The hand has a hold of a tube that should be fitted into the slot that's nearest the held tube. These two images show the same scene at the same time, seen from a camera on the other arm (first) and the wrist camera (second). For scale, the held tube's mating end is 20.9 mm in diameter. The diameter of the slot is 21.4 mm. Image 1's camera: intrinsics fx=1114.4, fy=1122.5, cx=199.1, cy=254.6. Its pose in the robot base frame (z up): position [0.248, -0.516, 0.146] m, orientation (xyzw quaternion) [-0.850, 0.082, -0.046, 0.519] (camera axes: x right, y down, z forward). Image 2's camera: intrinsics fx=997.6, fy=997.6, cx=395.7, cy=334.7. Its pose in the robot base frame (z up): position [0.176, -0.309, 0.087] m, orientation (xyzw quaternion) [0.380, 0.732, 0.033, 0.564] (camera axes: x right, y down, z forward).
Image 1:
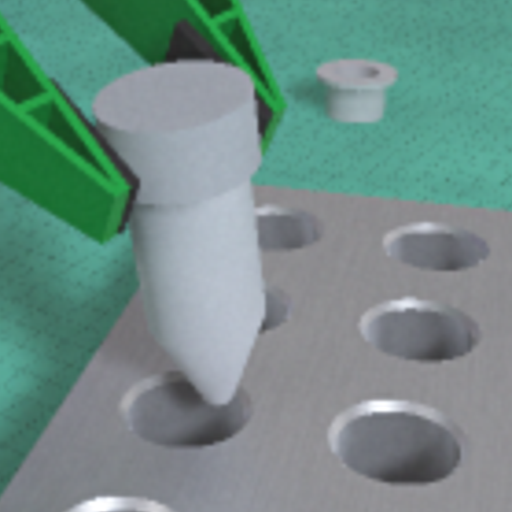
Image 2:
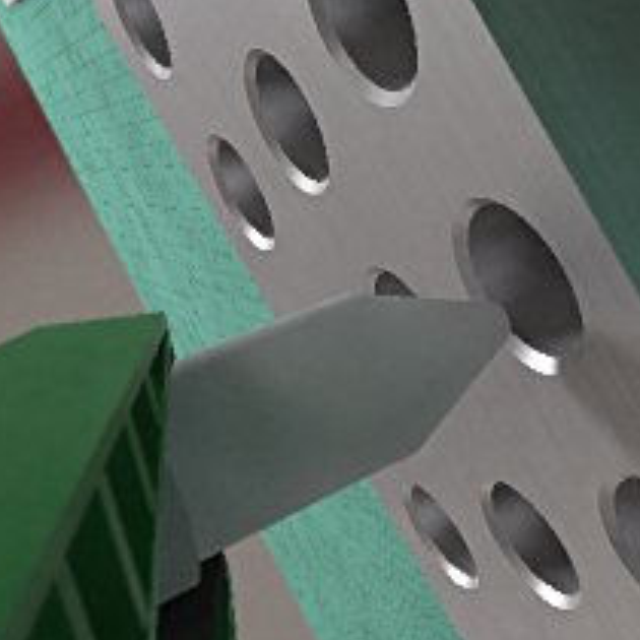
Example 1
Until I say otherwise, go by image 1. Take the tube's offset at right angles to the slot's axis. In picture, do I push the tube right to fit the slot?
No

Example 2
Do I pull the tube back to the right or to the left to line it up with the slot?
left

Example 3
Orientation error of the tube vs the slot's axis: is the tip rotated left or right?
Right

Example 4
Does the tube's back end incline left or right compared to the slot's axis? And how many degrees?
7 degrees left

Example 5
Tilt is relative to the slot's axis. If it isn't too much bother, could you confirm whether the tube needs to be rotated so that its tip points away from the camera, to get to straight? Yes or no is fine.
No

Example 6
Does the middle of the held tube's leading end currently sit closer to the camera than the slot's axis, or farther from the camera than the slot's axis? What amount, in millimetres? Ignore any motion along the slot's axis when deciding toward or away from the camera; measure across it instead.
1.3 mm farther
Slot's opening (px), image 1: [185, 407]
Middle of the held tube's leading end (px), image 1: [218, 395]
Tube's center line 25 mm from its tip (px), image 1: [201, 282]
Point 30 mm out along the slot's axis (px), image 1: [183, 260]
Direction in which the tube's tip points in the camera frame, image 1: [0.13, 0.83, 0.54]
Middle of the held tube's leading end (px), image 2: [497, 321]
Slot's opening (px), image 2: [514, 288]
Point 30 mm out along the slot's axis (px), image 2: [310, 411]
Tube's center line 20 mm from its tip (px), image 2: [365, 379]
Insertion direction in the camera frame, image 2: [0.80, -0.48, 0.36]
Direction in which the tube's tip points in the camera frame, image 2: [0.82, -0.35, 0.45]
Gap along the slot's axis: 1.5 mm
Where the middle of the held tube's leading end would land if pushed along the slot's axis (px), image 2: [506, 315]
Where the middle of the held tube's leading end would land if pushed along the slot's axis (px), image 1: [218, 402]
